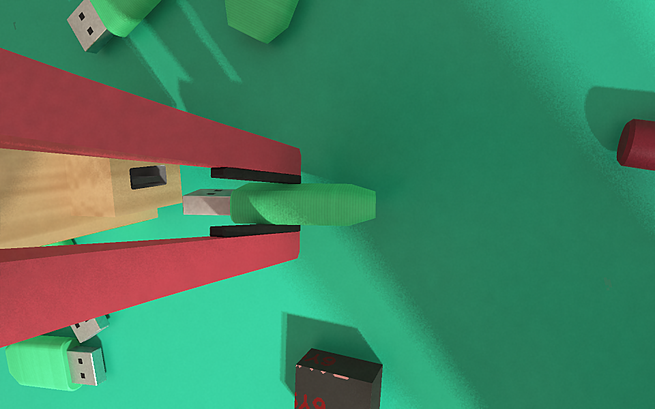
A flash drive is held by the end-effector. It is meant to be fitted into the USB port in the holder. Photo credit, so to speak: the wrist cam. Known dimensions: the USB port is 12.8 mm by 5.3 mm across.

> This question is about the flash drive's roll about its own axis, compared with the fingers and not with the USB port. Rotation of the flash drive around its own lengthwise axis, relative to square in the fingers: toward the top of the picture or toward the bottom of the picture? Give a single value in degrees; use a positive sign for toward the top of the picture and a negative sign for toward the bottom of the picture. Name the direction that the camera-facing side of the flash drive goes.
-10
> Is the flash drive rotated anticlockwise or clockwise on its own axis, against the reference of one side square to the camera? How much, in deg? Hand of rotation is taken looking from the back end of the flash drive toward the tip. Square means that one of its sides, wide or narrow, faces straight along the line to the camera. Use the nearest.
10° anticlockwise
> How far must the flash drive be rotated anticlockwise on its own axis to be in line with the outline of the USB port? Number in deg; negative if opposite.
-1
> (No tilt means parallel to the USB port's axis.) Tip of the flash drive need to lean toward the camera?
No
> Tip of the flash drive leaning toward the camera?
Yes
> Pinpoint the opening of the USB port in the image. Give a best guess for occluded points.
(149, 176)
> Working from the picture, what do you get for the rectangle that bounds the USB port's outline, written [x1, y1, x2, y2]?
[129, 164, 167, 190]
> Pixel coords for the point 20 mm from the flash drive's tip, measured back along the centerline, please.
(273, 202)
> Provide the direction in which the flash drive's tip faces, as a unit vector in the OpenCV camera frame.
[-1.00, -0.02, 0.09]
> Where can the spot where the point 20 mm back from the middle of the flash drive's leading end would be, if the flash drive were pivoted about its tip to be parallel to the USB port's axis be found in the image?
(265, 202)
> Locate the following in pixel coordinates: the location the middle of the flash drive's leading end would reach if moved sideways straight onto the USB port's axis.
(193, 176)
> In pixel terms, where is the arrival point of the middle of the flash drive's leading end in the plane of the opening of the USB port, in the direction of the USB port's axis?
(147, 200)
